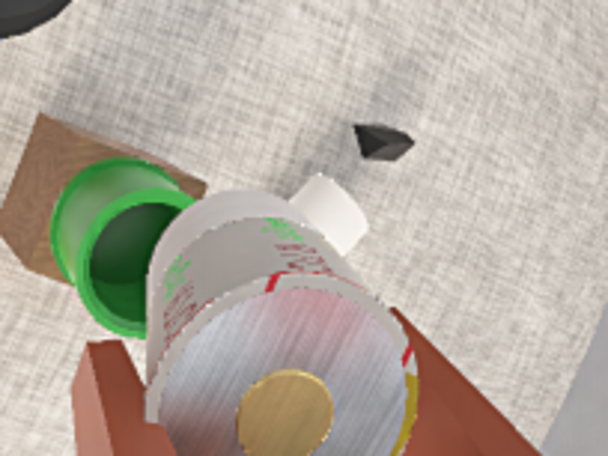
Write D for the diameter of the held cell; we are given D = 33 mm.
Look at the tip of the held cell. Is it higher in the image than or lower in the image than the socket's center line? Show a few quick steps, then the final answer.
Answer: Leading end at (237, 281), socket at (150, 265)
Gap along the axis ≈ 89.3 mm
Pushed straight in, it lands at (136, 192)
Its miss has a component of 73.5 px up in the image
Scale that way ≈ 3.61 px/mm
Offset = 73.5 / 3.61 = 20.4 mm
Final answer: higher

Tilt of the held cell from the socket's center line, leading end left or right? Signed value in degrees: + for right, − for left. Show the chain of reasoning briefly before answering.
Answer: Leading end at (237, 281)
50 mm back along its center line: (272, 381)
If it were straight, that would be at (351, 386)
The difference has a component of 76.1 px left
At about 7.01 px/mm, that's 76.1 / 7.01 = 10.9 mm
Its back end leans asin(10.9 / 50) = 13° that way, so its leading end points right
Final answer: 13

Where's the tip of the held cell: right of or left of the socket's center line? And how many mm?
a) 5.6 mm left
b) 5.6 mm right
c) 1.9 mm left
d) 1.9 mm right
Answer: a
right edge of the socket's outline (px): (209, 264)
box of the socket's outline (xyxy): [90, 203, 209, 324]
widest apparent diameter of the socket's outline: 126 px
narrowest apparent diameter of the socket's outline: 113 px
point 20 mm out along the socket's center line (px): (167, 285)
